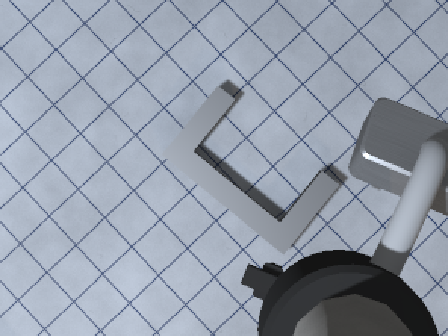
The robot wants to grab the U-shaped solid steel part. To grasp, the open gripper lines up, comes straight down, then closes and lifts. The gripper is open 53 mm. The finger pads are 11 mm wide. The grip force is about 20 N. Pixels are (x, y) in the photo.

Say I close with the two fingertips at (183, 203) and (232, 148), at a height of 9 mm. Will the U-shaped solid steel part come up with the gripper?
Yes.
